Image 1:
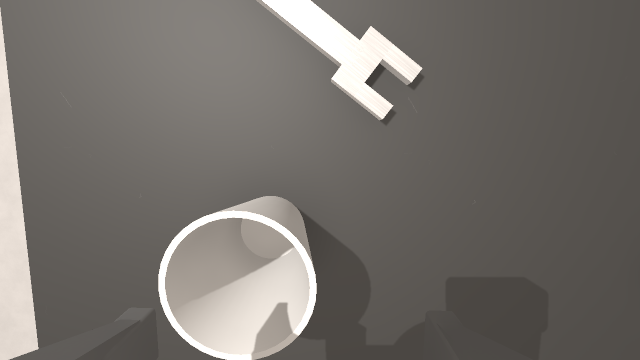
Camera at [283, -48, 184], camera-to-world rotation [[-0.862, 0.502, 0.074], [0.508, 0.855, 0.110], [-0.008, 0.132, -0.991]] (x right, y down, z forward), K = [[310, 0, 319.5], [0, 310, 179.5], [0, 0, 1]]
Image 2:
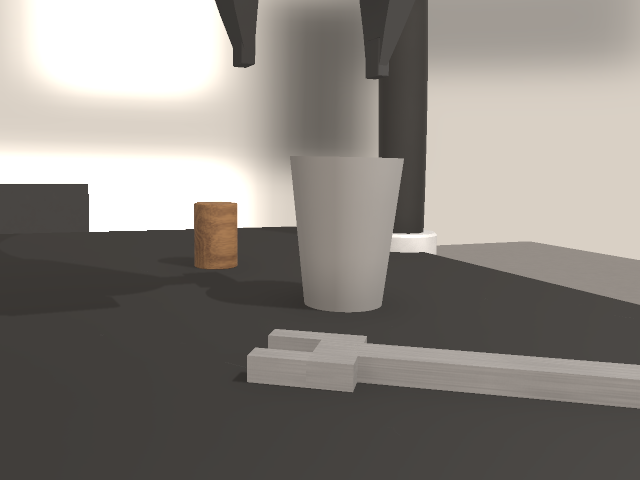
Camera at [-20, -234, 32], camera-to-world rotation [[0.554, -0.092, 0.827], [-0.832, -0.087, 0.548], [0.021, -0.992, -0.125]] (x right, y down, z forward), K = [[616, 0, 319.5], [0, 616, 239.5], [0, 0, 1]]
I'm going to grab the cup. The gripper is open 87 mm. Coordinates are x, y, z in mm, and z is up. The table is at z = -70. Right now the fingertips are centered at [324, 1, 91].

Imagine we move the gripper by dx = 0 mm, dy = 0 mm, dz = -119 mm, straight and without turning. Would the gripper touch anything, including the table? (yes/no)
yes

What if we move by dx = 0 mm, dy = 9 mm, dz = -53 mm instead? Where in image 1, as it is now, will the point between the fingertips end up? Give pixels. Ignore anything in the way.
[310, 282]

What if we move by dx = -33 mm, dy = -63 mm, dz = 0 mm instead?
[275, 113]
